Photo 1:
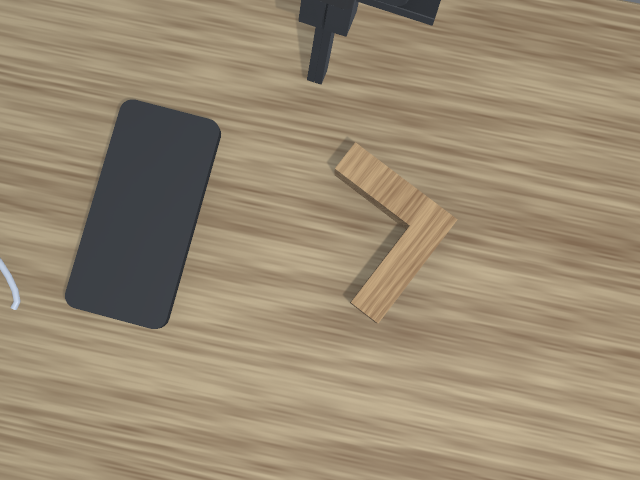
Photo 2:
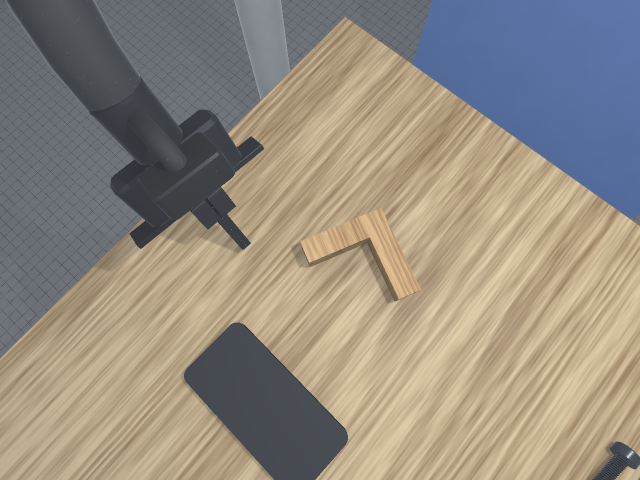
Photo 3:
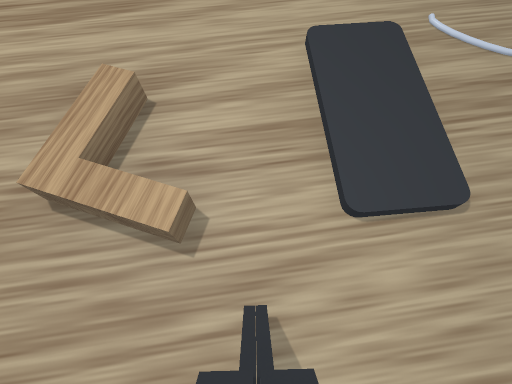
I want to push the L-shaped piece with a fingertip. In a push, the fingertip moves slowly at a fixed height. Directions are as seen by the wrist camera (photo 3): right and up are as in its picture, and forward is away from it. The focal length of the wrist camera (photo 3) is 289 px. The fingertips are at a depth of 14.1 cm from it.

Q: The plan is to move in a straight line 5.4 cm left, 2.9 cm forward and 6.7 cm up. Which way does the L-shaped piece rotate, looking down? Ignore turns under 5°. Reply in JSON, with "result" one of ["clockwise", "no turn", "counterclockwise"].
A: {"result": "counterclockwise"}
